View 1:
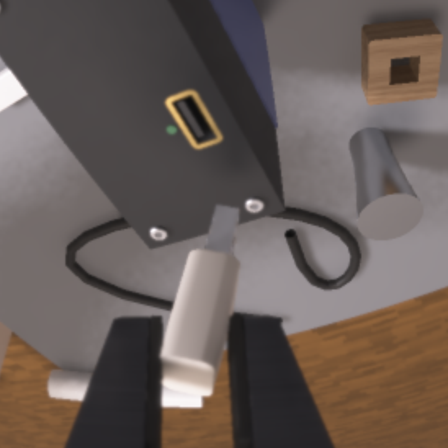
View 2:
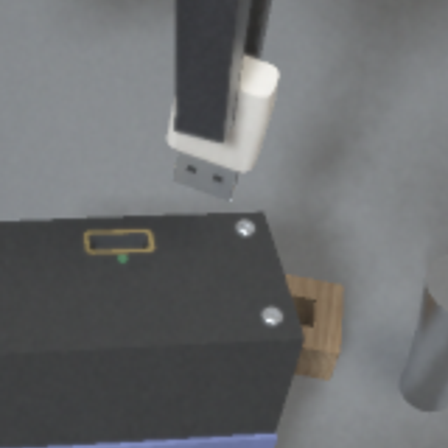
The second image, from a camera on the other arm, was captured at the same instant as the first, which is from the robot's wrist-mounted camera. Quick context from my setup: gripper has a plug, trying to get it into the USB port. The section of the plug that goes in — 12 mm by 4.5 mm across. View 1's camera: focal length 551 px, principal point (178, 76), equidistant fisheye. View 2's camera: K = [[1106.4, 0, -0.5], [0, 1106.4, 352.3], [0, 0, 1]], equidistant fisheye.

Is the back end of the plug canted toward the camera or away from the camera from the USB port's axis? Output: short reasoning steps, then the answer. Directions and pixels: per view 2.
If it were straight, the plug would be seen about 50° from end-on
It's seen about 39° from end-on
Its back end leans 50 - 39 = 11° toward the camera, so its tip points away from the camera
Final answer: toward
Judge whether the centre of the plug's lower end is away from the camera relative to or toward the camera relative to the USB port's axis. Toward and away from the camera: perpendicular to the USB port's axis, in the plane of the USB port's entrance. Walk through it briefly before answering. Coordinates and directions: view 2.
View 2: tip at (203, 183), USB port at (119, 241)
View 1: tip at (226, 224), USB port at (194, 120)
Let g be the gap along the axis, d the offset away from view 2's camera, and s the offset to the right in view 2
s ≈ 15.2 mm
In view 2 it looks 13.1 mm out along the axis: 0.72 g + 0.69 d - 0.03 s = 13.1
In view 1 it looks 7.7 mm across the axis (right is positive): 0.97 d + 0.26 s = 7.7
Solving: g = 15.1 mm, d = 3.9 mm
Final answer: away
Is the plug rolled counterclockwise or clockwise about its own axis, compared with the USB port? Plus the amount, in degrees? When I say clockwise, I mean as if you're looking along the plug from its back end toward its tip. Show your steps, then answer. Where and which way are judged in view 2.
Across its tip, its midline runs from (174, 173) to (232, 193)
Matched to the USB port, that would run from (173, 184) to (233, 182)
So it's rolled about 27° clockwise
Final answer: 27 degrees clockwise
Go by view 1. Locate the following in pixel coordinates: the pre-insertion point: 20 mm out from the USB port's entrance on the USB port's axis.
(189, 190)
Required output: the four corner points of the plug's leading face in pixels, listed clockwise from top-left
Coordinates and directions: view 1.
(216, 203), (239, 207), (235, 243), (214, 240)
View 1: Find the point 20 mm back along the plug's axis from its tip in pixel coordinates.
(204, 312)
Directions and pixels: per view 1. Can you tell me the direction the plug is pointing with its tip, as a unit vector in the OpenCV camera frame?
[0.25, -0.60, 0.76]
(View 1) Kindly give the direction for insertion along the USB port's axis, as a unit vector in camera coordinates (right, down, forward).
[0.07, -0.54, 0.84]
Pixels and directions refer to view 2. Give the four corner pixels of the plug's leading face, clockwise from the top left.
(178, 165), (235, 185), (229, 202), (171, 181)
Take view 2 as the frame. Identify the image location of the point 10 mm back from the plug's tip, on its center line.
(211, 151)
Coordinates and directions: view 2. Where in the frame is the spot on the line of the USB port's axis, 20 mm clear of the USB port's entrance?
(126, 166)
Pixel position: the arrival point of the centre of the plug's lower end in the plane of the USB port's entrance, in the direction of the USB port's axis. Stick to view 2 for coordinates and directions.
(194, 238)
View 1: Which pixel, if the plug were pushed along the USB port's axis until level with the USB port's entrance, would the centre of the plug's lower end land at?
(226, 172)
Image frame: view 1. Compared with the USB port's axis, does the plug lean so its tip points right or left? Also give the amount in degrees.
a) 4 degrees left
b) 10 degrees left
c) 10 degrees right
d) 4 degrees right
c
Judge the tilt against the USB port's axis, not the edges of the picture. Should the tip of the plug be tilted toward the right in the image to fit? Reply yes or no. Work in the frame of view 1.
no
